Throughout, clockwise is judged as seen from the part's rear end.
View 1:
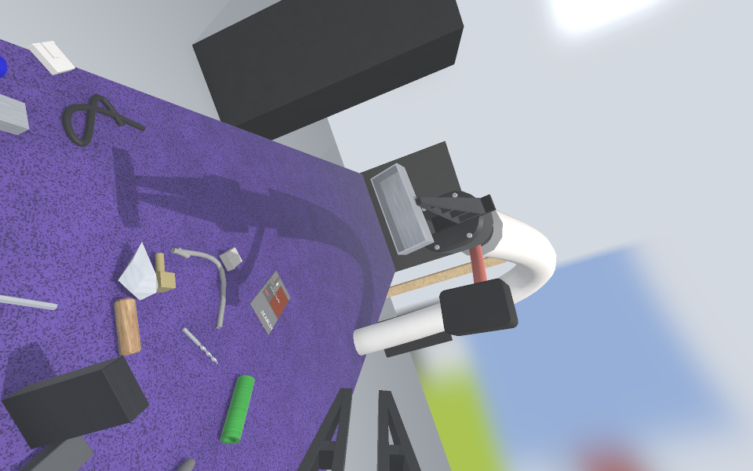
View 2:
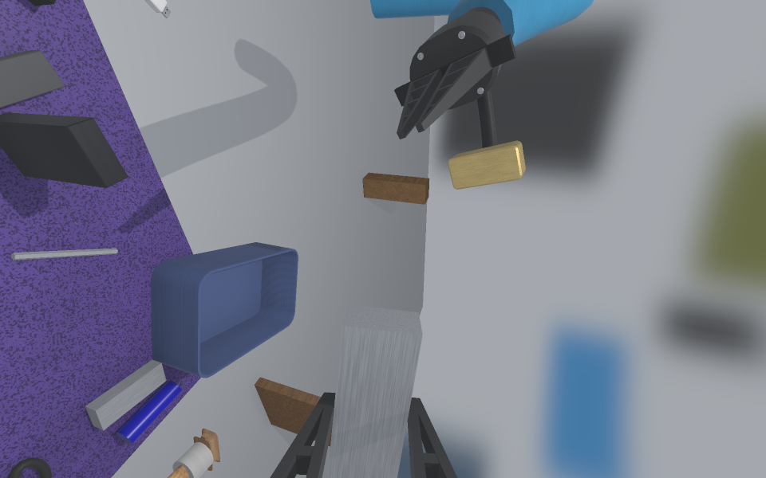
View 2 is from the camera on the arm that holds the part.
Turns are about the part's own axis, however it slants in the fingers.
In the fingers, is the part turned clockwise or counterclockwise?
Clockwise
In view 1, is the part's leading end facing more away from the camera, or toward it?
Toward
